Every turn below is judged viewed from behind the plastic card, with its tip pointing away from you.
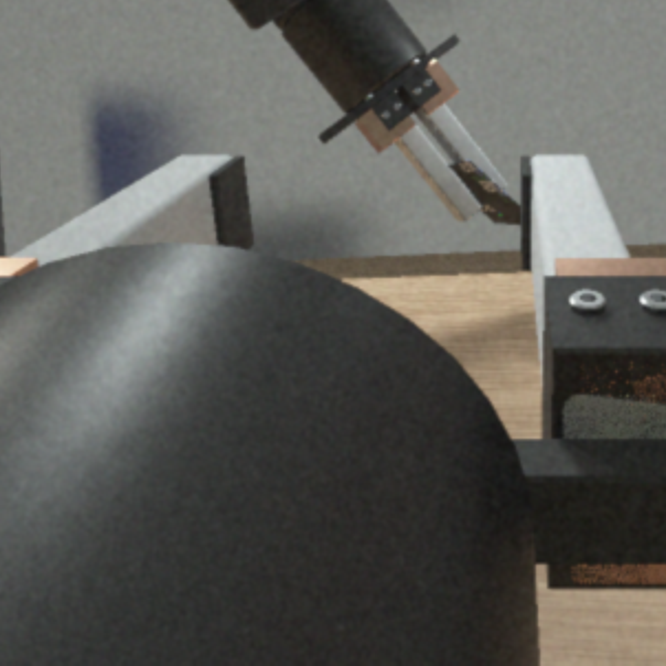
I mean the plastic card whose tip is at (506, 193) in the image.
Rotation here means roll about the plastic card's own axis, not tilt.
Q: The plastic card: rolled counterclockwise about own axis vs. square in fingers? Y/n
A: no
